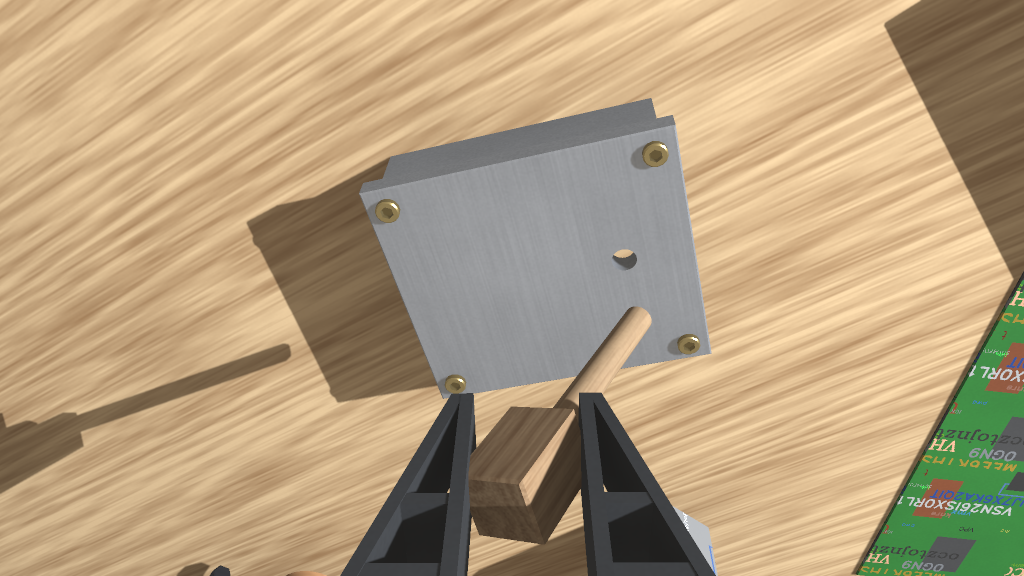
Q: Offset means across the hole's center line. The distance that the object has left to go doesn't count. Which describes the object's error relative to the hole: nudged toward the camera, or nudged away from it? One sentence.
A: It's nudged toward the camera.
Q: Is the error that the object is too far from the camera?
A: No
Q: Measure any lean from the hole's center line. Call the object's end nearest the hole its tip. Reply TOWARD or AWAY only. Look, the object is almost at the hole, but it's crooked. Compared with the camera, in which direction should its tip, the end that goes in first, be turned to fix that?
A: TOWARD
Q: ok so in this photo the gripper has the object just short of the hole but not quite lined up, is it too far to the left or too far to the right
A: too far to the right
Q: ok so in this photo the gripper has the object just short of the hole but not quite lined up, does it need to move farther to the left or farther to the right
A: farther to the left
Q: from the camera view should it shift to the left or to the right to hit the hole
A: to the left
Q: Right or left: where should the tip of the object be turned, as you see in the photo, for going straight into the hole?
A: left
